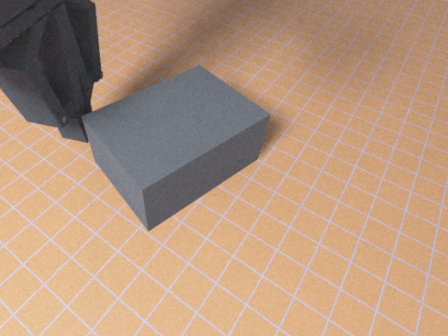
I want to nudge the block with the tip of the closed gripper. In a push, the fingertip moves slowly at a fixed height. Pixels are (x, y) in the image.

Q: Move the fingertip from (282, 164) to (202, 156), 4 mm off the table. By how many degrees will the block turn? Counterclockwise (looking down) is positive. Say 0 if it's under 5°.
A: 9
